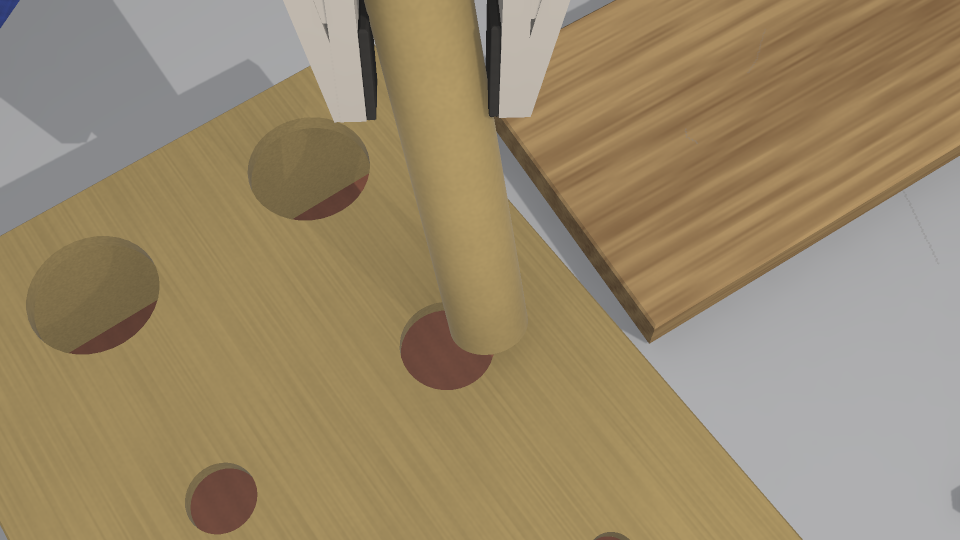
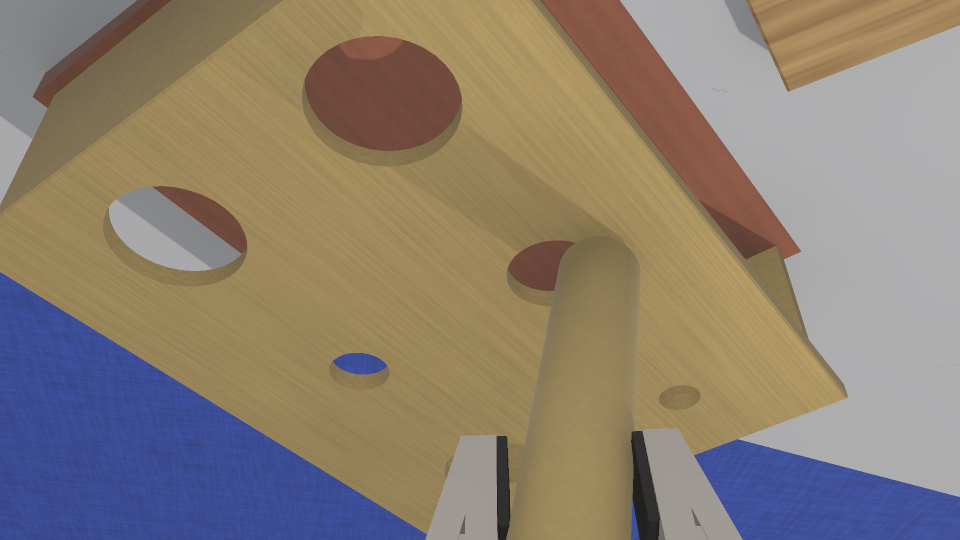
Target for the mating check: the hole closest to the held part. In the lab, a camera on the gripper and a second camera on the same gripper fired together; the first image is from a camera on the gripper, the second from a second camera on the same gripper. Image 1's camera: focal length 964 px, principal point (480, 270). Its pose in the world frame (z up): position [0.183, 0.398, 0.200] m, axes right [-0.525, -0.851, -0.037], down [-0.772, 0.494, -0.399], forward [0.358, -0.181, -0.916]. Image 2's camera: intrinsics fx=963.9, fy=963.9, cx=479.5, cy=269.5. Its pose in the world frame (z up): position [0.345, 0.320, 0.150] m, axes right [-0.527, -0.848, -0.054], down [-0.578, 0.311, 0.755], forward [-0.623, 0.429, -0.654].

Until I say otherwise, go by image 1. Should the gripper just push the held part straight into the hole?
No. Swing the held part's tail end 10.1° right and 17.7° closer to the camera, pivoting on its tip. Shift the held part 7.1 mm left and 3.1 mm closer to the camera. Then slide it straight in.
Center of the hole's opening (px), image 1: (447, 345)
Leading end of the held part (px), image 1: (488, 324)
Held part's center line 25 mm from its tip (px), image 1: (466, 218)
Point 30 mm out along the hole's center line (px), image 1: (445, 268)
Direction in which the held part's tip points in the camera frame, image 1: [0.15, 0.69, 0.71]
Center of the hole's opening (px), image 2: (554, 274)
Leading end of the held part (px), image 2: (599, 273)
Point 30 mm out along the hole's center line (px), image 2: (566, 421)
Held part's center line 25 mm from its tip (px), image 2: (589, 355)
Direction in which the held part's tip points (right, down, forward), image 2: [0.16, -0.47, 0.87]
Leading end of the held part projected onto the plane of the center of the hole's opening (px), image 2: (598, 262)
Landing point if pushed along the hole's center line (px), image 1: (488, 329)

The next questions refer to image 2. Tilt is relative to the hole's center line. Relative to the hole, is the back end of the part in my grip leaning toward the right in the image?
No

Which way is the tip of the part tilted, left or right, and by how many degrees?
Right, 7.1 degrees
